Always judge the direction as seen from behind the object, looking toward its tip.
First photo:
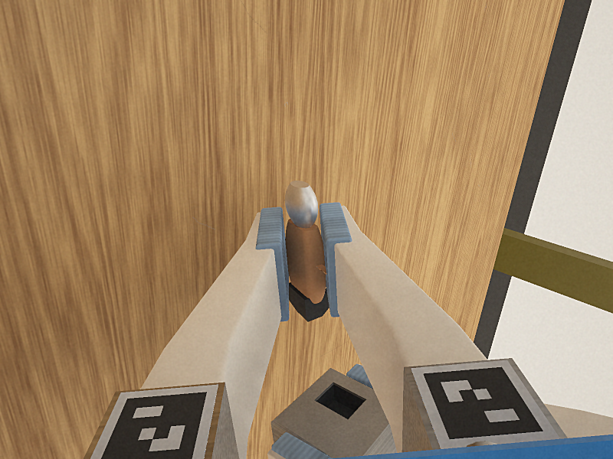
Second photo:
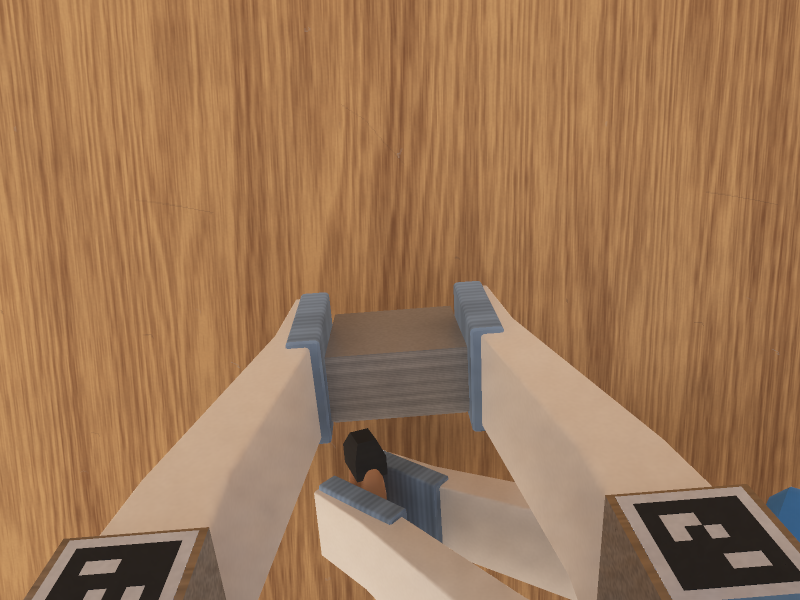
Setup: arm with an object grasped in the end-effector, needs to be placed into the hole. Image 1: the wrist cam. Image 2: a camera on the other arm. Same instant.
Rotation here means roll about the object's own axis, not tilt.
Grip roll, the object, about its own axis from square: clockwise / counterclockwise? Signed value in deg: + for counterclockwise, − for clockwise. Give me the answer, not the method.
27.7
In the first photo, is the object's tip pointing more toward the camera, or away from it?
Away
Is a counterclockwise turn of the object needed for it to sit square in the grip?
No
